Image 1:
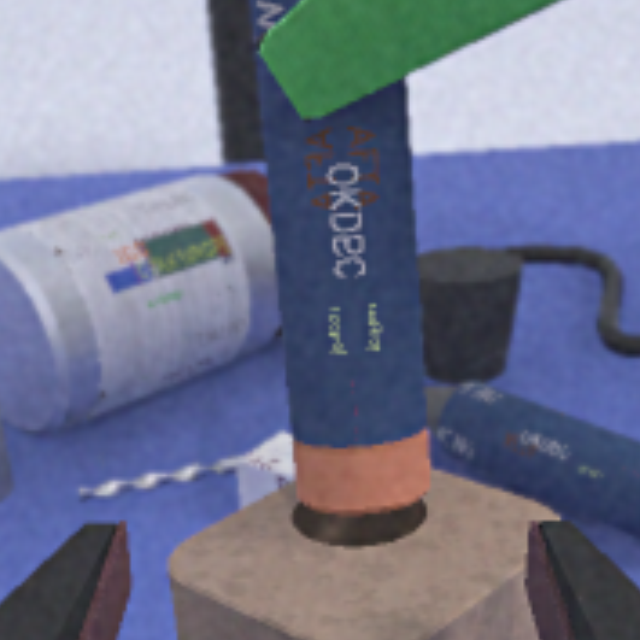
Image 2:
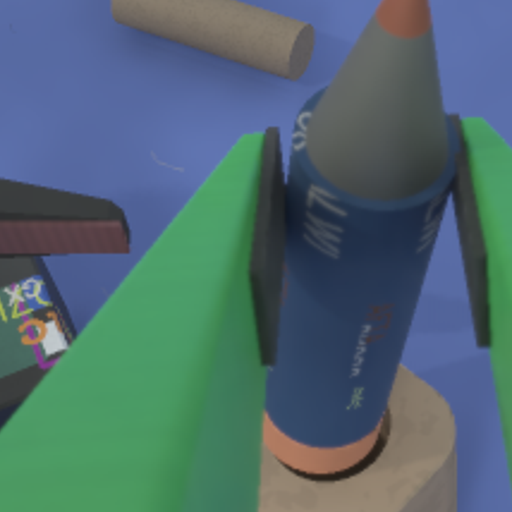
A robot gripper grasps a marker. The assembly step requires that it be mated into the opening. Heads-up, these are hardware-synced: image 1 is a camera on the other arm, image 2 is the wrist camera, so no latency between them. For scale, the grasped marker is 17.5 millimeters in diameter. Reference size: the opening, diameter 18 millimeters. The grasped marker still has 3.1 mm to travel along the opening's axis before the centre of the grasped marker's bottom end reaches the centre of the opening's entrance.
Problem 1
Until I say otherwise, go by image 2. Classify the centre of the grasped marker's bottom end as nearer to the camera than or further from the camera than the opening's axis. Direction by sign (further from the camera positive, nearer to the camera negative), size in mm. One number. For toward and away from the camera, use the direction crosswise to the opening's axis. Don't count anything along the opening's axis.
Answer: 0
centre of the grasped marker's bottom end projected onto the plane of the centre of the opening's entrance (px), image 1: (365, 517)
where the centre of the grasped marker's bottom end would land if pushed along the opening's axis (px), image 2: (320, 429)
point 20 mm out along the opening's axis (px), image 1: (351, 371)
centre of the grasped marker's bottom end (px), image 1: (364, 496)
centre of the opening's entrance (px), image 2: (329, 424)
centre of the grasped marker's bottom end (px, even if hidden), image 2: (318, 419)

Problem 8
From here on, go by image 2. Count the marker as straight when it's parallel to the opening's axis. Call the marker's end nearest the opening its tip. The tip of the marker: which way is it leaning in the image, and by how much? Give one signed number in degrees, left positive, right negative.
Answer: 10.7°

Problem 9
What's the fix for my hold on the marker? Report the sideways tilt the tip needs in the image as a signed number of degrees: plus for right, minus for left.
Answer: 10.7°
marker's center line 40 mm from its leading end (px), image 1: (339, 177)
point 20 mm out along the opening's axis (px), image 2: (316, 359)
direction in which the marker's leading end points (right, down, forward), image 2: [-0.19, 0.54, 0.82]
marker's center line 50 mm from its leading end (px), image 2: (361, 220)
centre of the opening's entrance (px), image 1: (359, 513)
